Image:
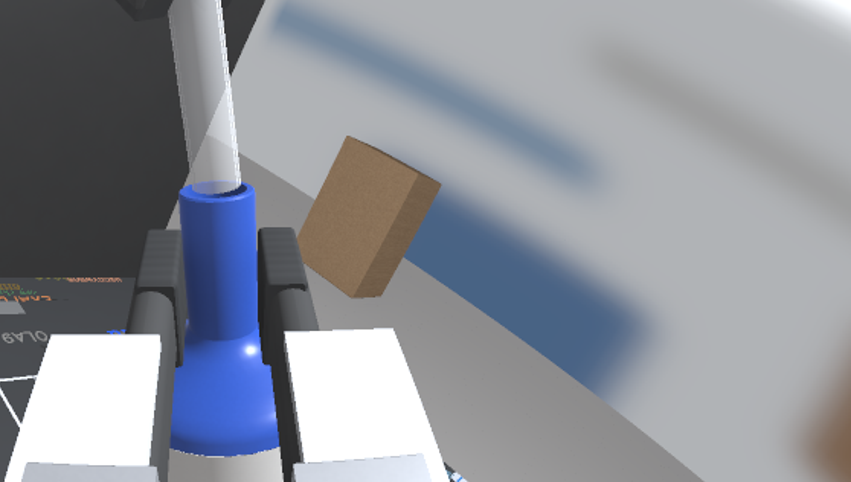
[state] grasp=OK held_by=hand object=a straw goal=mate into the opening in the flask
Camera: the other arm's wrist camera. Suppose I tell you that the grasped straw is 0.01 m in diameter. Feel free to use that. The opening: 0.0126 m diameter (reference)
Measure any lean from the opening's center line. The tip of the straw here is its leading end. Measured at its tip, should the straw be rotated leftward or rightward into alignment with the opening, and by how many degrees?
Leftward, 4°

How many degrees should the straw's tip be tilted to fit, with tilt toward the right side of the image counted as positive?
-4°

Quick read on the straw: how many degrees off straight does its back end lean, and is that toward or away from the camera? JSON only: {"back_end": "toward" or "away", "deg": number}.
{"back_end": "toward", "deg": 4}

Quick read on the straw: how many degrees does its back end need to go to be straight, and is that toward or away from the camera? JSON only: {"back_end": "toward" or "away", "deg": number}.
{"back_end": "away", "deg": 4}

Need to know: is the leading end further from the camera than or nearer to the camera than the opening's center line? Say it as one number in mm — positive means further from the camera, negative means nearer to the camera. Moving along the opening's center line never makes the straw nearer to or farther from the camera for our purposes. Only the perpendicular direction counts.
1.0

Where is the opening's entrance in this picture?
[216, 189]

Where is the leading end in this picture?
[216, 185]

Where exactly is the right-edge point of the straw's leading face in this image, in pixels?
[240, 182]

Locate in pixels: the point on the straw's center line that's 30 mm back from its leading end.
[198, 39]

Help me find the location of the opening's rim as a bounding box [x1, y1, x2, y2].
[185, 181, 247, 198]

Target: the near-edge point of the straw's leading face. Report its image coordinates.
[217, 193]

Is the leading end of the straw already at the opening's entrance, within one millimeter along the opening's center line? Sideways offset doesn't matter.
yes

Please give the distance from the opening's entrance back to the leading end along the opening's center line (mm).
0.6 mm
